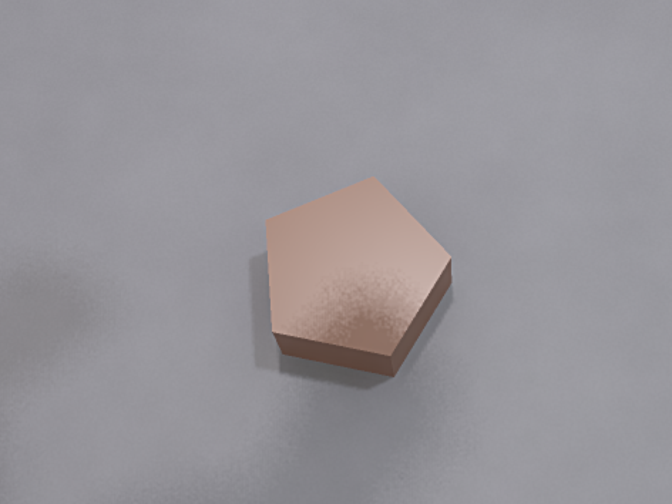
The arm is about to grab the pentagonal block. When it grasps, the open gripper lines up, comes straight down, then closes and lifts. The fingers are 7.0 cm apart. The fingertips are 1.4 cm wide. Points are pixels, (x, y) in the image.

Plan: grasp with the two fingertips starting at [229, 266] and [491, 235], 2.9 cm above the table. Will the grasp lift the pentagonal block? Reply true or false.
false
